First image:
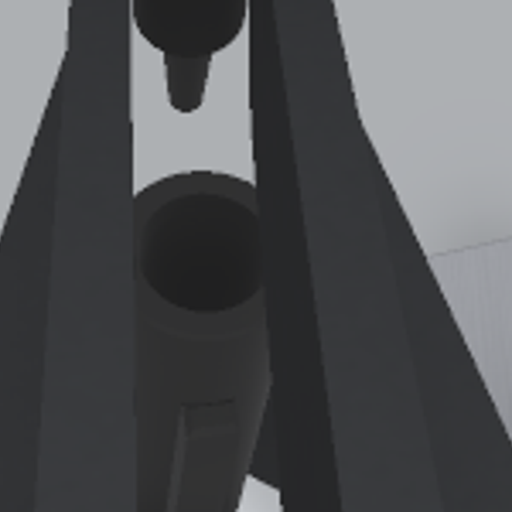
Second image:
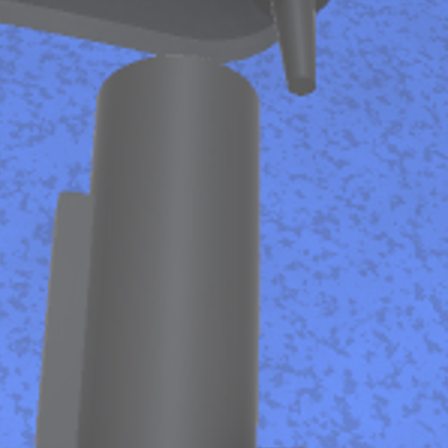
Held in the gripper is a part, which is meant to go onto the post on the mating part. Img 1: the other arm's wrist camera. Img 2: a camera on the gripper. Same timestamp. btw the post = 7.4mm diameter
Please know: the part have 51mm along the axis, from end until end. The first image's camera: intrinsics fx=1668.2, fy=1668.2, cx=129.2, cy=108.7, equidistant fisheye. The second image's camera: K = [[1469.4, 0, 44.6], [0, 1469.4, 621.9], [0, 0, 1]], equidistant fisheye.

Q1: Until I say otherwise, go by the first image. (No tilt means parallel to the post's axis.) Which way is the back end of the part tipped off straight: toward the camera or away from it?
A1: The back end is tipped toward the camera.
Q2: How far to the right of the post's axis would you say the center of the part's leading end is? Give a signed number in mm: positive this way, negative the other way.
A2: 1.8
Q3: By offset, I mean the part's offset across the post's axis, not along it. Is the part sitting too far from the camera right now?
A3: No
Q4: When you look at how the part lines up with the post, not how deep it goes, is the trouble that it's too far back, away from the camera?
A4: No
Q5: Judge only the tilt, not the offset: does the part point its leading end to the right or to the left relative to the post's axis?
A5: Right
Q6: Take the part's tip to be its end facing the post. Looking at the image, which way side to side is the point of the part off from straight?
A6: Right
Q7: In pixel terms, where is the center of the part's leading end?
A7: [205, 251]
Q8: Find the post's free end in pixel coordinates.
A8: [185, 97]
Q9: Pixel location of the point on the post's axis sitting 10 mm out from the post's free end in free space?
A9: [182, 168]
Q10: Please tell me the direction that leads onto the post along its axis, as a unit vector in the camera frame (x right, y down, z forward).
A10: [-0.01, -0.49, -0.87]
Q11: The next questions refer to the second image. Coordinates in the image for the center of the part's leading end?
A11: [178, 104]
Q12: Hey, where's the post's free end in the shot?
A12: [301, 86]
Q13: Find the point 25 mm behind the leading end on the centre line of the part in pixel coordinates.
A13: [166, 399]
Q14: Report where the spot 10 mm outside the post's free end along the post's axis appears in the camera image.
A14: [311, 188]
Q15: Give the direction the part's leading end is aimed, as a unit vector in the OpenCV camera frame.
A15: [0.08, -0.95, 0.31]
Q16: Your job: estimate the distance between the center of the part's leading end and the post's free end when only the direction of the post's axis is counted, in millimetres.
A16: 3.0 mm
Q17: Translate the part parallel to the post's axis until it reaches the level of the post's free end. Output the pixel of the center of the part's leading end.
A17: [177, 75]
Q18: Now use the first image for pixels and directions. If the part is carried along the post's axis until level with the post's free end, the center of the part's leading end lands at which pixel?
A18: [206, 231]
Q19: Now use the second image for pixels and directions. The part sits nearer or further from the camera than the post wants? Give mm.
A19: Nearer, 2.1 mm.
